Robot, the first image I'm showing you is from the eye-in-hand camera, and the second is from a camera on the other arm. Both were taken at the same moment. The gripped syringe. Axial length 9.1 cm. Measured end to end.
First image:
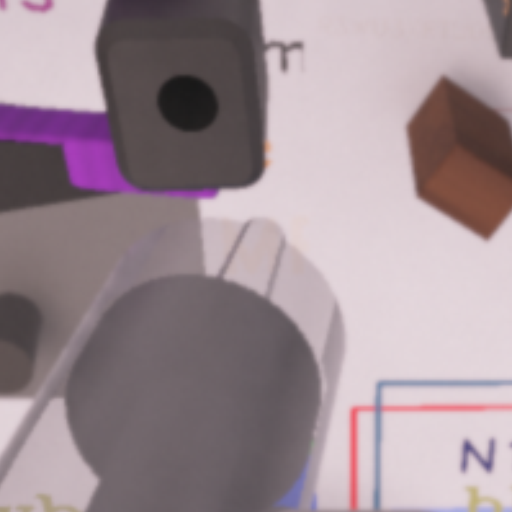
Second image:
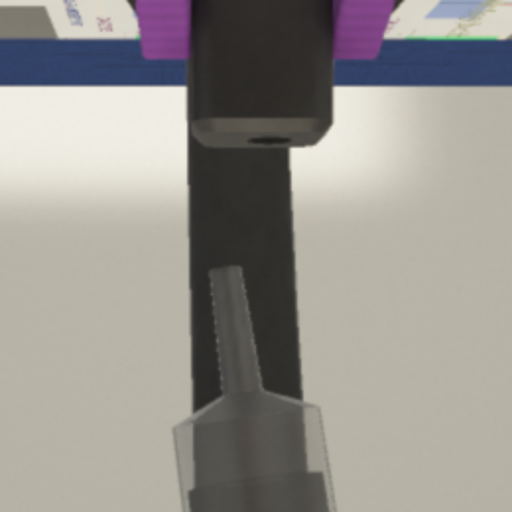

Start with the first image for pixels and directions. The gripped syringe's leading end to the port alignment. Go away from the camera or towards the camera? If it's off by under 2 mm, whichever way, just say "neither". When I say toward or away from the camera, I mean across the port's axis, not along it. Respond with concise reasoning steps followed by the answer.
The first image: tip at (263, 238), port at (187, 104)
The second image: tip at (225, 269), port at (269, 140)
Let g be the gap along the axis, d the offset away from the first image's camera, and s the offset to the right in the first image
s ≈ 8.0 mm
In the first image it looks 10.3 mm out along the axis: 0.43 g + 0.9 d - 0.06 s = 10.3
In the second image it looks 17.2 mm out along the axis: 0.99 g - 0.04 d + 0.15 s = 17.2
Solving: g = 16.3 mm, d = 4.2 mm
So: towards
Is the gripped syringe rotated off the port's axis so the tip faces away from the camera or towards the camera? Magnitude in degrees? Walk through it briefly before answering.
Tip at (263, 238)
30 mm back along its center line: (199, 399)
If it were straight, that would be at (256, 444)
The difference has a component of 35.1 px towards the camera
At about 10.55 px/mm, that's 35.1 / 10.55 = 3.3 mm
Its rear end leans asin(3.3 / 30) = 6° that way, so its tip points away from the camera
So: 6° away
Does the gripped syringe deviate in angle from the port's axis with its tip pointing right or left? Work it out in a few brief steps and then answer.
Tip at (263, 238)
30 mm back along its center line: (199, 399)
If it were straight, that would be at (256, 444)
The difference has a component of 60.9 px left
At about 13.72 px/mm, that's 60.9 / 13.72 = 4.4 mm
Its rear end leans asin(4.4 / 30) = 8° that way, so its tip points right
So: right
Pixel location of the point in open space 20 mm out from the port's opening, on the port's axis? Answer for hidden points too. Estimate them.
(174, 205)
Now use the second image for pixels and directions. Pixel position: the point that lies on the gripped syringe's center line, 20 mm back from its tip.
(246, 421)
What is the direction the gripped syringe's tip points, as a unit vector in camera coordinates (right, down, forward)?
[-0.14, -0.96, 0.24]
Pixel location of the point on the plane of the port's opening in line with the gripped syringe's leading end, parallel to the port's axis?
(225, 148)
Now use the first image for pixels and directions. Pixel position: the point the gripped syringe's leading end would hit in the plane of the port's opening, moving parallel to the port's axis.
(265, 155)
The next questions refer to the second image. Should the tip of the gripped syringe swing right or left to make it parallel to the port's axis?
right
